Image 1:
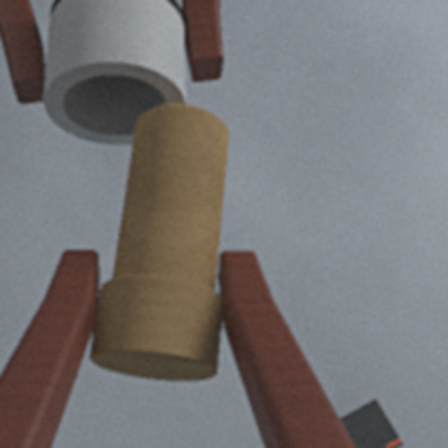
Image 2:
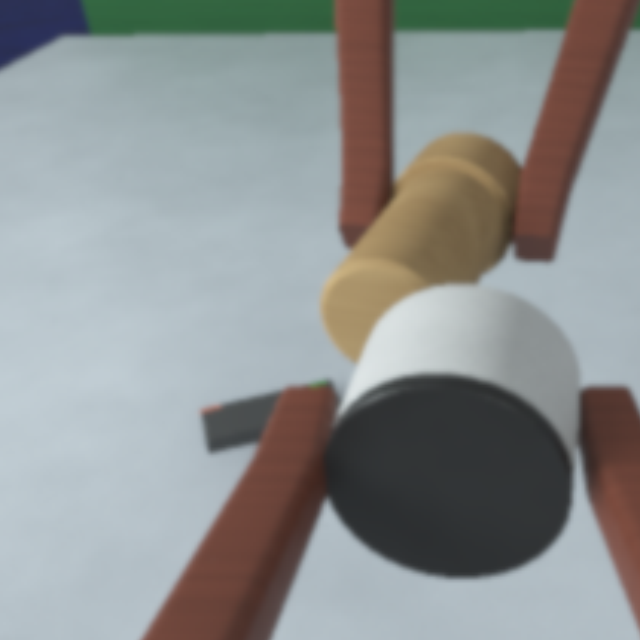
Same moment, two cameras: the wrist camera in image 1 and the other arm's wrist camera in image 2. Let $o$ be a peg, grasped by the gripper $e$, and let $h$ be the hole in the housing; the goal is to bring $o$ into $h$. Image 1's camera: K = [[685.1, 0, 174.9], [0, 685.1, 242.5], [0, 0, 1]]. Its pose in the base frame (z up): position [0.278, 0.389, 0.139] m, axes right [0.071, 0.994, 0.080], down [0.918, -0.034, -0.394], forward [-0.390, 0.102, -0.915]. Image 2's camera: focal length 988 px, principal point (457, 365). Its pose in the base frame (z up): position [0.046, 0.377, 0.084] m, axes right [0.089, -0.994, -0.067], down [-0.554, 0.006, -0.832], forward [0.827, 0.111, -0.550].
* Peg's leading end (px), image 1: (182, 127)
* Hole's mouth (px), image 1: (115, 107)
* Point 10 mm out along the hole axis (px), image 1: (114, 141)
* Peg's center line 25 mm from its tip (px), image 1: (171, 221)
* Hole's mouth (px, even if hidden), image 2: (471, 379)
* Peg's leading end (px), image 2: (379, 322)
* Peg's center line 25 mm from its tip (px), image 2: (423, 259)
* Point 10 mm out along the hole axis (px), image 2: (478, 346)
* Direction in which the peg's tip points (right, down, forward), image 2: [-0.27, 0.52, -0.81]
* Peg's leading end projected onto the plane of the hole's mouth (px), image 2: (368, 351)
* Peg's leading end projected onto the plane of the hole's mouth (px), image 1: (182, 97)
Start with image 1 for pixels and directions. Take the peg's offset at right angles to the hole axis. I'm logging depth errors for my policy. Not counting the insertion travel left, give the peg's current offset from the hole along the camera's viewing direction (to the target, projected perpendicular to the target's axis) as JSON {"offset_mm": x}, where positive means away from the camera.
{"offset_mm": -4}
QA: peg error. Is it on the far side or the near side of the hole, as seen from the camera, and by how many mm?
Near side, 4 mm
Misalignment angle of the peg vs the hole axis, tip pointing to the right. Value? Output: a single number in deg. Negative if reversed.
7
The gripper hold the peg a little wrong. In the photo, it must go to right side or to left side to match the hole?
Left side
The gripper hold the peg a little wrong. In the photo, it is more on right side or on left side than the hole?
Right side
